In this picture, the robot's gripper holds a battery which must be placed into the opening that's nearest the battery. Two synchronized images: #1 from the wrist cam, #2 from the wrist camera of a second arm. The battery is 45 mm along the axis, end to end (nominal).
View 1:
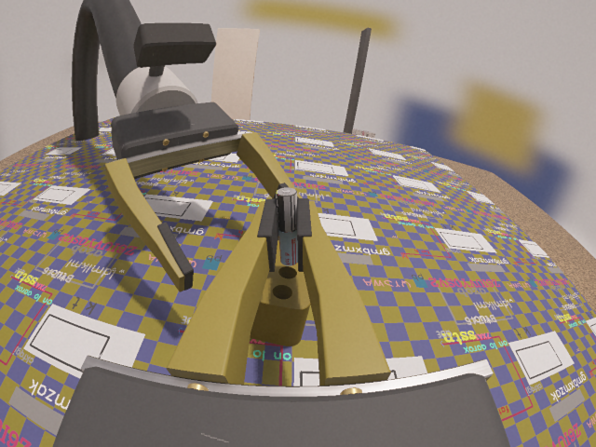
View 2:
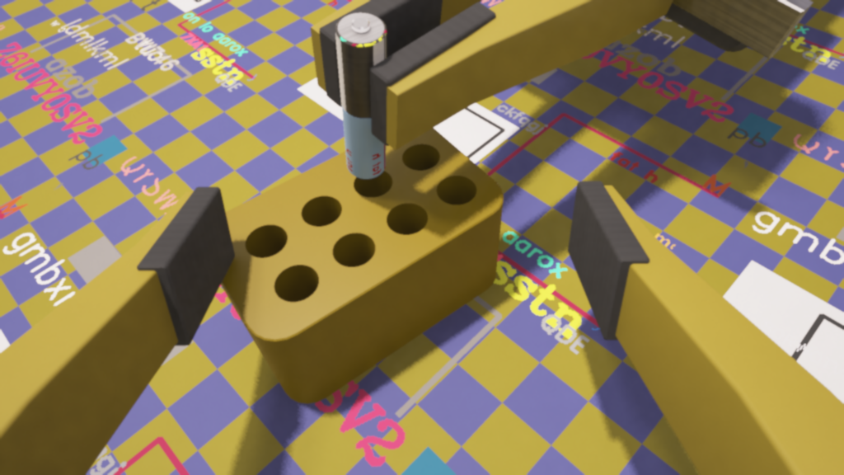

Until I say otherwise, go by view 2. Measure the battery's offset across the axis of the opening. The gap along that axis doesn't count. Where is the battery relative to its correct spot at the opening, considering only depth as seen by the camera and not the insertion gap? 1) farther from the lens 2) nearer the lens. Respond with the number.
2

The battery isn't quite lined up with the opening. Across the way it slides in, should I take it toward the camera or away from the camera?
away

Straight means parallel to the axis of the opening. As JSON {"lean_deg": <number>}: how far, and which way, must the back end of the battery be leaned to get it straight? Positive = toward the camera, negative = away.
{"lean_deg": -7}

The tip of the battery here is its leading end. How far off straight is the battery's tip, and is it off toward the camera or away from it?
7°, away from the camera

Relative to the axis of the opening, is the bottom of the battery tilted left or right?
left

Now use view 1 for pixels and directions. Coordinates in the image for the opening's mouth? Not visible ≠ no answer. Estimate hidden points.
[287, 272]

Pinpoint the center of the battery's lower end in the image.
[289, 260]

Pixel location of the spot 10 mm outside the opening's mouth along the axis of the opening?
[289, 259]

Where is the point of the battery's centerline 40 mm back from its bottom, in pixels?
[286, 198]

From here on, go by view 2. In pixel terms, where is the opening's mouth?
[373, 183]

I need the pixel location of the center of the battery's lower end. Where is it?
[366, 164]

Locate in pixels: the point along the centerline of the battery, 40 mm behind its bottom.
[361, 43]

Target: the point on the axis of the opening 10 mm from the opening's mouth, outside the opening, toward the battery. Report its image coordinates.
[368, 157]

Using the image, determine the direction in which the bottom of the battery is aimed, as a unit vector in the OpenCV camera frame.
[-0.06, 0.53, 0.85]

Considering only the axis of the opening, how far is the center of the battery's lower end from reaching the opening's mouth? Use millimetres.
8.2 mm

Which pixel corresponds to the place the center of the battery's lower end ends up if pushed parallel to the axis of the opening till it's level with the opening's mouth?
[369, 185]

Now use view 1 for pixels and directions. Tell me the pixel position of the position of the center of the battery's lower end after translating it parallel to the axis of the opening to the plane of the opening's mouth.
[287, 271]

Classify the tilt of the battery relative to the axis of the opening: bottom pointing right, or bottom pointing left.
right

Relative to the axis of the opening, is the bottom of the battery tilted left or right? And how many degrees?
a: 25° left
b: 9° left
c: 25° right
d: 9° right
d

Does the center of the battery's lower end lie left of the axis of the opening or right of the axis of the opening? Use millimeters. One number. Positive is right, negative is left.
-0.1
